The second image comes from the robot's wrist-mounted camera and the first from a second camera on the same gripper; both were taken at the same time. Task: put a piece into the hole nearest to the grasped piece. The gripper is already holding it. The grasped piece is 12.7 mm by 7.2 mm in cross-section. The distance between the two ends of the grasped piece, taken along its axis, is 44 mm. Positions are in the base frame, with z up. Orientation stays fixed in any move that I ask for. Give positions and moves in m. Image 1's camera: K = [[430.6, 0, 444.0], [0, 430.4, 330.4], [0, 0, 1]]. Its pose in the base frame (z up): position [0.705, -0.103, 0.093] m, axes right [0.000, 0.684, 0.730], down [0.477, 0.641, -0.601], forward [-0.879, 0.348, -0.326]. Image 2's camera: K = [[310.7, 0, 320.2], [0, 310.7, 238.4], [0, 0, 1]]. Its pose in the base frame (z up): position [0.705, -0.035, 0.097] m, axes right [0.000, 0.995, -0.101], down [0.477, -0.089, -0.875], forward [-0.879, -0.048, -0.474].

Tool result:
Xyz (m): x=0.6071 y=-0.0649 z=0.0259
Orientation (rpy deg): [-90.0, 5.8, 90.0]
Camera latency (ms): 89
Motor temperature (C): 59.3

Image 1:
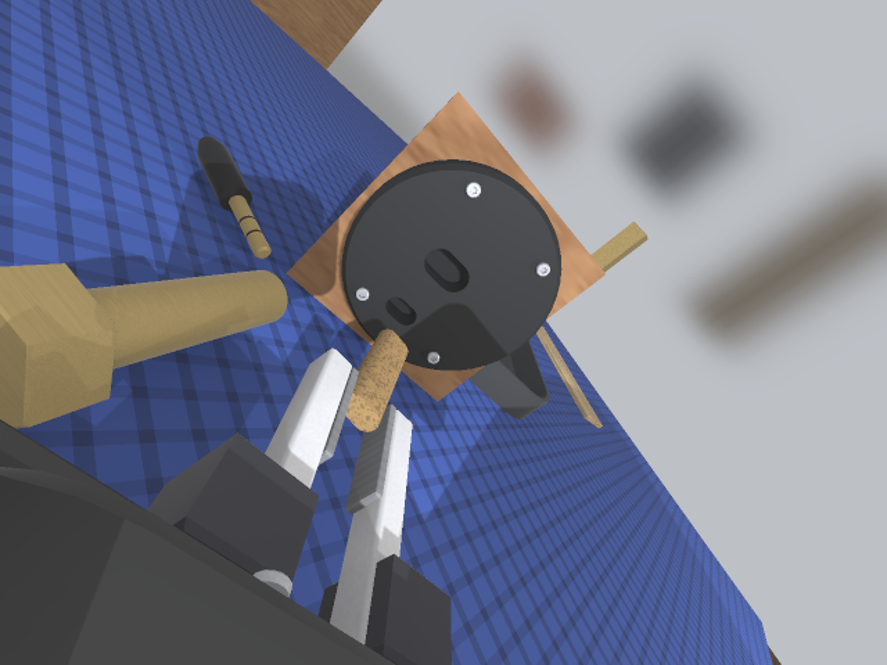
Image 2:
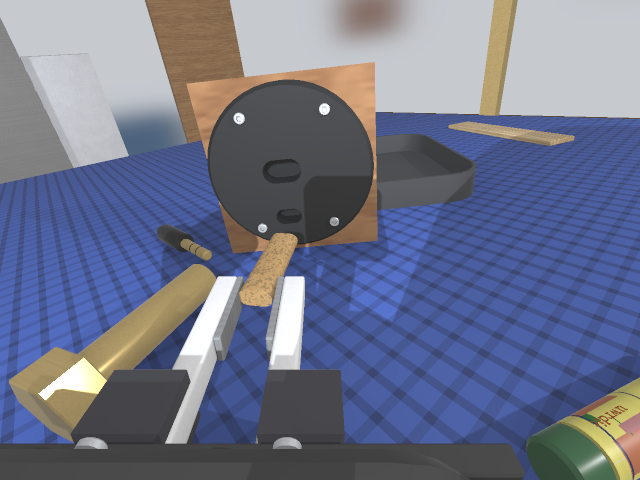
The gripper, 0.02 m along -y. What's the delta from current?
x=0.0000 y=-0.0200 z=0.0000
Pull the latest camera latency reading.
89 ms
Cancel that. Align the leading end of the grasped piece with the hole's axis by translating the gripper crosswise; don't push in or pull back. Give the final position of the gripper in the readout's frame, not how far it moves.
x=0.6071 y=-0.0649 z=0.0268
